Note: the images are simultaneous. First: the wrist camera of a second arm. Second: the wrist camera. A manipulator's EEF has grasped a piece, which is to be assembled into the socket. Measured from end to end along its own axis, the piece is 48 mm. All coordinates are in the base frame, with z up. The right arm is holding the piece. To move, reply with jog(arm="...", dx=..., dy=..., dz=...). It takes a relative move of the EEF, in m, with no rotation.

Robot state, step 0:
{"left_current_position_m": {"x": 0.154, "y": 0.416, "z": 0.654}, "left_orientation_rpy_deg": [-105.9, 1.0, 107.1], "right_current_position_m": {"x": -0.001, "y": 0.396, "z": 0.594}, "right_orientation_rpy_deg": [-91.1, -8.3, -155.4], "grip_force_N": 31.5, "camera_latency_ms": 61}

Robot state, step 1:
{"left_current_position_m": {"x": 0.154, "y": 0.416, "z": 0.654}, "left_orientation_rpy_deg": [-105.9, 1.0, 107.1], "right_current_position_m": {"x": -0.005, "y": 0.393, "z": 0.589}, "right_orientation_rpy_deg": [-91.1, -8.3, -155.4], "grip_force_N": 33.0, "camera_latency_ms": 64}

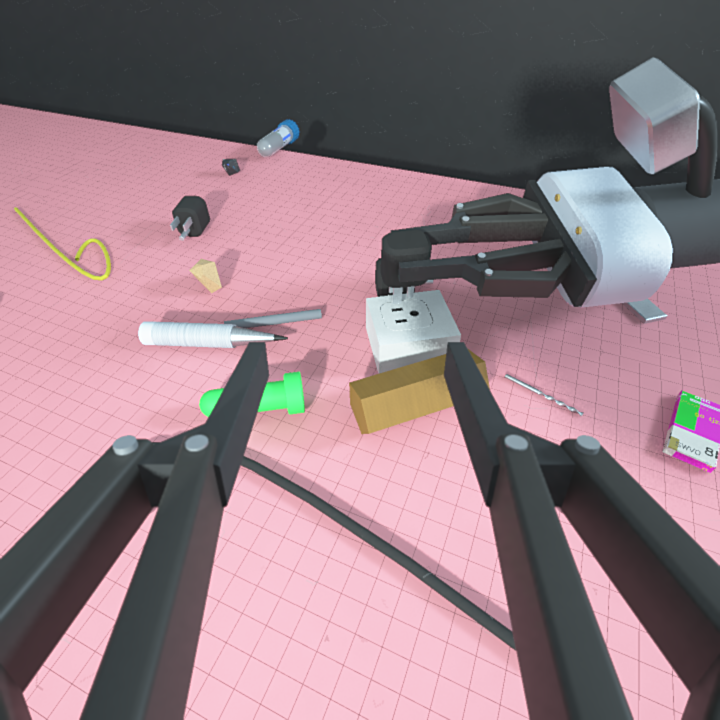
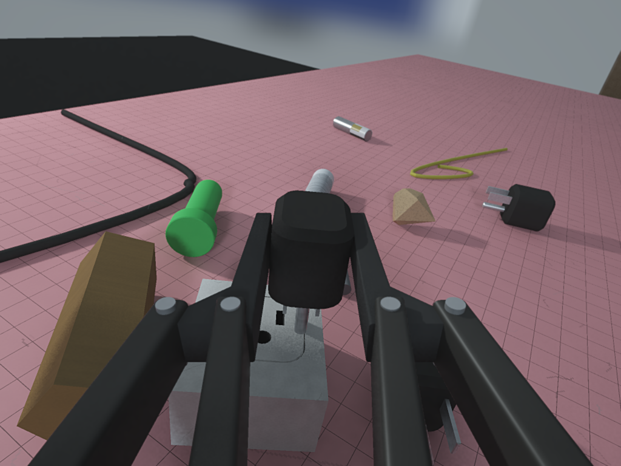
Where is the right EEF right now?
{"x": -0.005, "y": 0.393, "z": 0.589}

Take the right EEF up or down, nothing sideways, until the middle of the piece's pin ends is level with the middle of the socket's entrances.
jog(arm="right", dx=0.000, dy=0.000, dz=-0.005)
